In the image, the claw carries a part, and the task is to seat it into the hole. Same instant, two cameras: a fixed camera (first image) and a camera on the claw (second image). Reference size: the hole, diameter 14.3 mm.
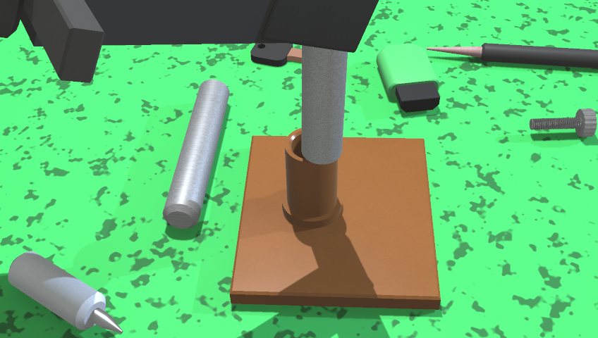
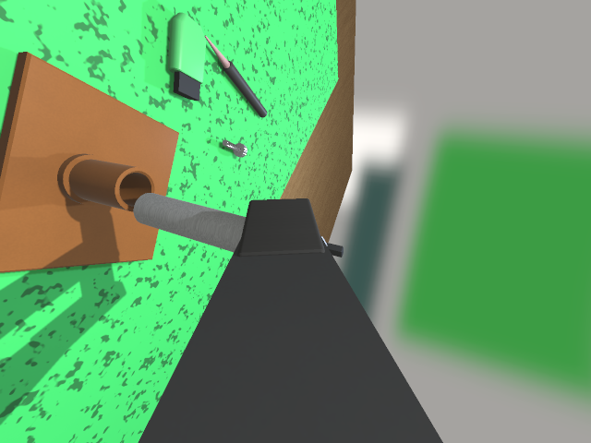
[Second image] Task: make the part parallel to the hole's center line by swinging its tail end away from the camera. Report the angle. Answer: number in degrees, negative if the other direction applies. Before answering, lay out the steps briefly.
If it were straight, the part would be seen about 40° from end-on
It's seen about 42° from end-on
Its tail end leans 42 - 40 = 2° further from the camera, so its tip points nearer to the camera
Final answer: -2
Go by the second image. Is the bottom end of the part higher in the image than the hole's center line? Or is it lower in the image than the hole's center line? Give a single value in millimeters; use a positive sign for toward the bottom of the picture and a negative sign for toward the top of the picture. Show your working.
Tip at [145, 207], hole at [137, 190]
Gap along the axis ≈ 1.6 mm
Pushed straight in, it lands at [142, 207]
Its miss has a component of 15.5 px toward the bottom of the picture
Scale that way ≈ 2.35 px/mm
Offset = 15.5 / 2.35 = 6.6 mm
Final answer: +6.6
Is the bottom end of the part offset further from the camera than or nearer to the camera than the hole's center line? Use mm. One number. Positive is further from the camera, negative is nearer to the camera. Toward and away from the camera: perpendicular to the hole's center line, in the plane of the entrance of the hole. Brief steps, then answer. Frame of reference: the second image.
The second image: tip at [145, 207], hole at [137, 190]
The first image: tip at [321, 154], hole at [311, 143]
Let g be the gap along the axis, d the offset away from the second image's camera, and s the offset downward in the second image
s ≈ 6.6 mm
In the second image it looks 4.0 mm out along the axis: 0.62 g + 0.78 d - 0.03 s = 4.0
In the first image it looks -3.5 mm out along the axis: 0.74 g - 0.07 d - 0.67 s = -3.5
Solving: g = 1.6 mm, d = 4.1 mm
Final answer: +4.1
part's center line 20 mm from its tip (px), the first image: [322, 110]
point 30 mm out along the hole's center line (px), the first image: [310, 75]
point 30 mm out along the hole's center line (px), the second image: [194, 202]
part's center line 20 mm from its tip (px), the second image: [181, 218]
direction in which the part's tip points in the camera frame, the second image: [-0.93, -0.23, 0.30]
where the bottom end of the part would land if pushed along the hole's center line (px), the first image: [321, 157]
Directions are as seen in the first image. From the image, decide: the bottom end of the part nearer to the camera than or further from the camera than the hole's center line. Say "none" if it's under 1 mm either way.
nearer
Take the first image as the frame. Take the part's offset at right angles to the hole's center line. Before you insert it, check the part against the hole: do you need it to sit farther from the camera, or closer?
Farther
